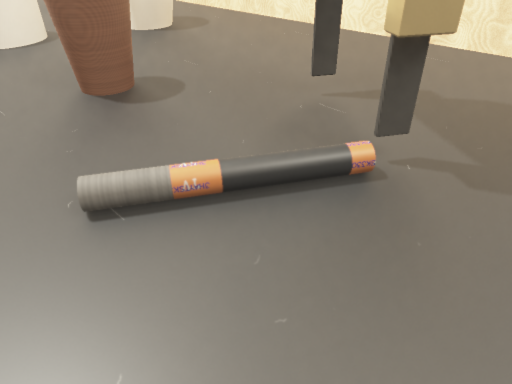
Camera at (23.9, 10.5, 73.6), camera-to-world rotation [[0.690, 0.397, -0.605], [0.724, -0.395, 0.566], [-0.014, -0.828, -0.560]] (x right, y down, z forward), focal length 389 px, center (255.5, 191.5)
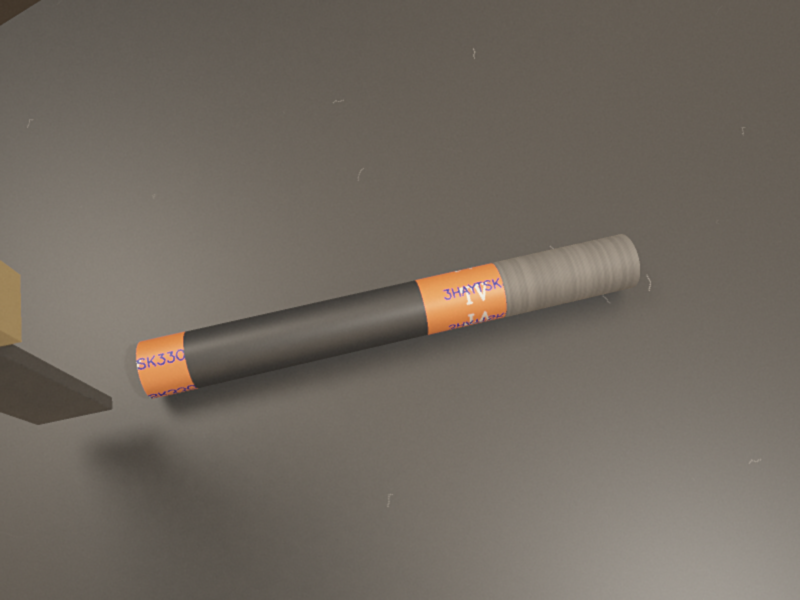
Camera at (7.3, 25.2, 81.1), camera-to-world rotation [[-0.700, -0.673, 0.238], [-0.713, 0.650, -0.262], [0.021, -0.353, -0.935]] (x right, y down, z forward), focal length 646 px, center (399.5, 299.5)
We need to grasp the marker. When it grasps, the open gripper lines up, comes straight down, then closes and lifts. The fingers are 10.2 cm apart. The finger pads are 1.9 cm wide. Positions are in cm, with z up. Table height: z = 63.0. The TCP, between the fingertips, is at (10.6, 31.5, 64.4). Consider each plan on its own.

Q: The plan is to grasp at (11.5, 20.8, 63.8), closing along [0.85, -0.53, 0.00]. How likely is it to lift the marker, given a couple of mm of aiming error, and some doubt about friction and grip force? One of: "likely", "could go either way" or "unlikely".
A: likely

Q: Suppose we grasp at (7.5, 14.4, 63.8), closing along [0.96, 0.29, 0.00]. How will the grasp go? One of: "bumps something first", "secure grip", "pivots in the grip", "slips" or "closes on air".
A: slips

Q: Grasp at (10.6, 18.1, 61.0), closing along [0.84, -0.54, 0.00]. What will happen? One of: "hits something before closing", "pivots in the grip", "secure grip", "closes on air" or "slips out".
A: hits something before closing

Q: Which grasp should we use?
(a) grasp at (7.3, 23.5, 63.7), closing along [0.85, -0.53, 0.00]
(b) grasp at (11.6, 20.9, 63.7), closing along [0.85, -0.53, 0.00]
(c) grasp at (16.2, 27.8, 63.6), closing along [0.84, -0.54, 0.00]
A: (b)

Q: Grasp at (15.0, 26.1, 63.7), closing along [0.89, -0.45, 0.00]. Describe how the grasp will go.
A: It's held firmly, and lifts cleanly.

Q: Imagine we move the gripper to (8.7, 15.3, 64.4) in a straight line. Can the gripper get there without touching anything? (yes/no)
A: no

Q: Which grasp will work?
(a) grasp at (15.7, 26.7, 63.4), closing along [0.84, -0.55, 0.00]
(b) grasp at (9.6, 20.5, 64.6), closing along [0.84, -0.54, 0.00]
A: (a)

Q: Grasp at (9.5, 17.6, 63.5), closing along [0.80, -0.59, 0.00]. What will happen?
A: It's held firmly, and lifts cleanly.

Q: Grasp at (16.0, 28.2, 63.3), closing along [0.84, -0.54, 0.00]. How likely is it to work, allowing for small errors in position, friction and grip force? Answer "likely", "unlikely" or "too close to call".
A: unlikely

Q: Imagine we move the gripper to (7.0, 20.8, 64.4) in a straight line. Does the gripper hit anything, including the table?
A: Yes
